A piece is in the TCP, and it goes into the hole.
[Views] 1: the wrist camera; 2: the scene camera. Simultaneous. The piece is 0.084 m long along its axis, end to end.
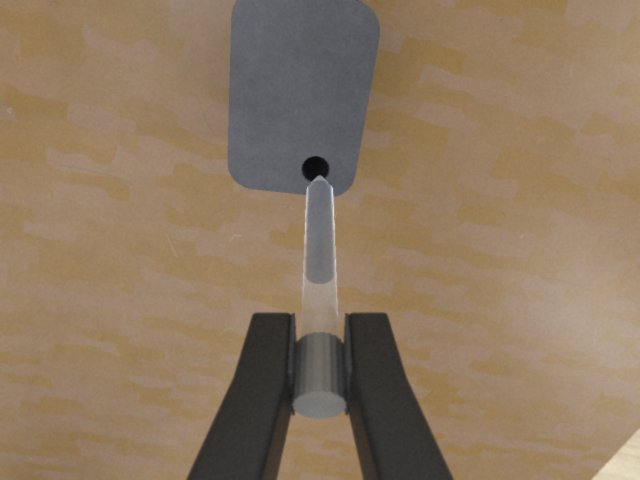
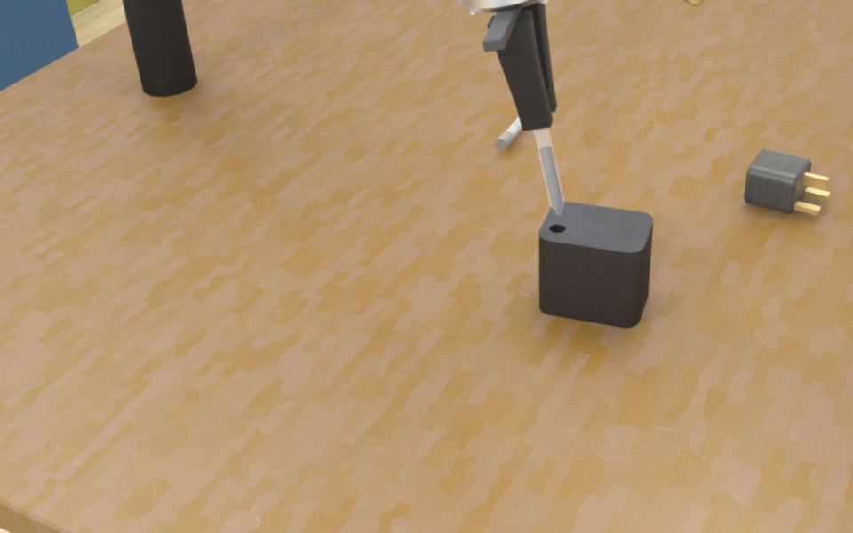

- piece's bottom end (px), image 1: (319, 178)
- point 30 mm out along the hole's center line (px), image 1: (316, 204)
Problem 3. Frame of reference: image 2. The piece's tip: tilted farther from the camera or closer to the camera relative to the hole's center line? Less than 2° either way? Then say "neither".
closer
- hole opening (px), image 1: (315, 169)
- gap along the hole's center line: 11.7 mm
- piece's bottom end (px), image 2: (559, 214)
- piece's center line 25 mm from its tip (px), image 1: (319, 223)
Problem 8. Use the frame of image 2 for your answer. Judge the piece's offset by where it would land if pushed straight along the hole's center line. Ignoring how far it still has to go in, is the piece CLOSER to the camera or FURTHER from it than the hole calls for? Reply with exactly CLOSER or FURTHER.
CLOSER
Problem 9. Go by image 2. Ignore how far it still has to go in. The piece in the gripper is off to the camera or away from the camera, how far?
To the camera, 1.5 mm.
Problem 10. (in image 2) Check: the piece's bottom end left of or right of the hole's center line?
right
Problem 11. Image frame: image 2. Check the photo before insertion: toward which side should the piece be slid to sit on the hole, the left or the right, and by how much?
The left, 1.2 mm
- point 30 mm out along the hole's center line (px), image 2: (557, 188)
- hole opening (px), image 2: (557, 228)
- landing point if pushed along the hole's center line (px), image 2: (559, 229)
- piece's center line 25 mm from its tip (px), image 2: (552, 179)
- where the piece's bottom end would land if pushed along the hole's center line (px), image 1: (319, 166)
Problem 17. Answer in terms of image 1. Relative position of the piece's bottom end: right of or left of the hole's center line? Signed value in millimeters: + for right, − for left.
1.4
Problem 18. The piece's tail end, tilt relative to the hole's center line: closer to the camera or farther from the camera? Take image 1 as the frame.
farther
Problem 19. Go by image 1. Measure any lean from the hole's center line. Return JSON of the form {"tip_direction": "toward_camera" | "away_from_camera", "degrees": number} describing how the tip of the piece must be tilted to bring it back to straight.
{"tip_direction": "away_from_camera", "degrees": 11}
